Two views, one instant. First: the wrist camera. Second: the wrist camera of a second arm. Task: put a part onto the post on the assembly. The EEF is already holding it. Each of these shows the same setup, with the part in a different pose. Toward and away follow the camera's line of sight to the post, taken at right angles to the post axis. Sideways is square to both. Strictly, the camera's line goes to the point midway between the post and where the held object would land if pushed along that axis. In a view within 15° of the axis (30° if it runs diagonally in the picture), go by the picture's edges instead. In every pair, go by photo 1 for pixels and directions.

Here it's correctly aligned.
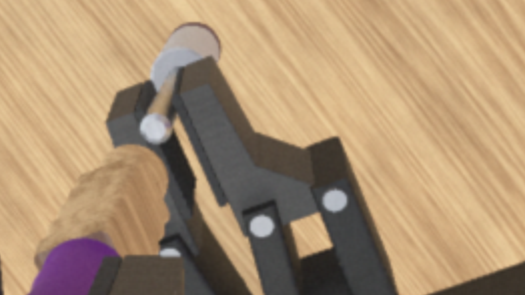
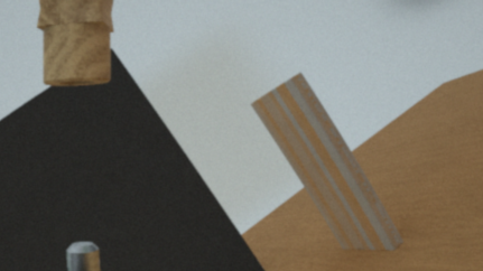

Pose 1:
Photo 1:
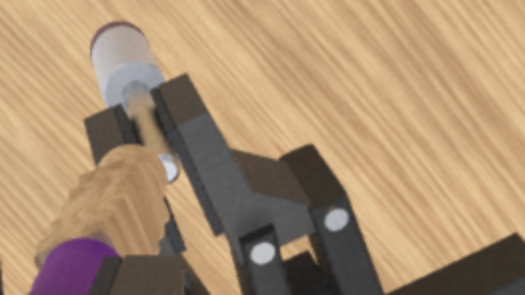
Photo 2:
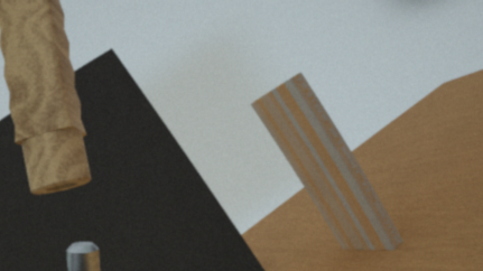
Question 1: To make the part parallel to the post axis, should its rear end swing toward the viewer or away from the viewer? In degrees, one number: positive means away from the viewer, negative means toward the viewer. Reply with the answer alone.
9

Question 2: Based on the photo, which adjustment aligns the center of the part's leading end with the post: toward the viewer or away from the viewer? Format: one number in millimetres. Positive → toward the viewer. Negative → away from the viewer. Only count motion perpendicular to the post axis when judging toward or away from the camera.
-4.8

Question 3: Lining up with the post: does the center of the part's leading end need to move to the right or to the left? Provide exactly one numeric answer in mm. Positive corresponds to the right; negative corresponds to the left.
5.2

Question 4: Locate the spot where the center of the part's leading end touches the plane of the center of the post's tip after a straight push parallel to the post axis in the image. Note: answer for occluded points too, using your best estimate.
x=126, y=156

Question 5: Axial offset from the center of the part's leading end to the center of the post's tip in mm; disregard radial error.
9.2 mm

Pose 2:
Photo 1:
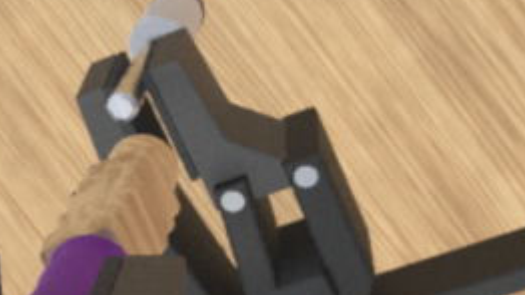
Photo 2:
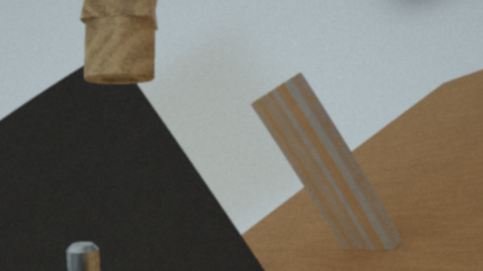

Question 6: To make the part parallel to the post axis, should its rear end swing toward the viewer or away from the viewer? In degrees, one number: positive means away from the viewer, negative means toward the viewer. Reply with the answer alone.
2

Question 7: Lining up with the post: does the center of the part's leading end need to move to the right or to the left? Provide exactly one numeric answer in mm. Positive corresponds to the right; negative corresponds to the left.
-7.5

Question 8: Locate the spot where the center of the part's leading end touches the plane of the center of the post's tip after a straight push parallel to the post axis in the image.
x=168, y=110

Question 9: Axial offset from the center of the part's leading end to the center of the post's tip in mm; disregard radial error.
26.7 mm

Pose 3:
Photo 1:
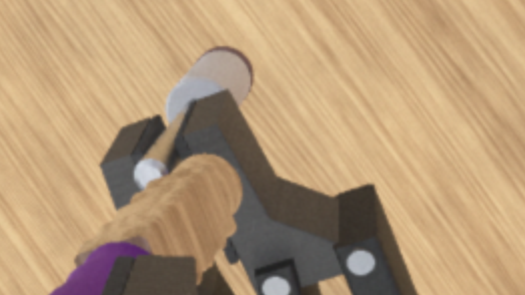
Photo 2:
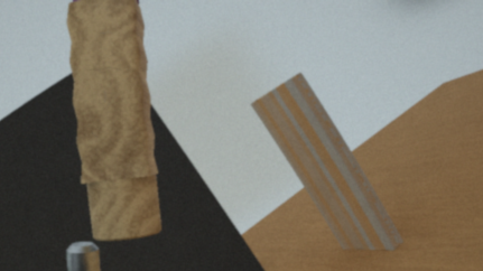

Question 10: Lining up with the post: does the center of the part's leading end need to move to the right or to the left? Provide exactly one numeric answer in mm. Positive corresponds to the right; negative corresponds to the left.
-8.3

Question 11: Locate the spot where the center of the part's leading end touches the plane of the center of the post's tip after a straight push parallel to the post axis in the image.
x=209, y=183

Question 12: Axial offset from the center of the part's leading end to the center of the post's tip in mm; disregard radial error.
2.3 mm
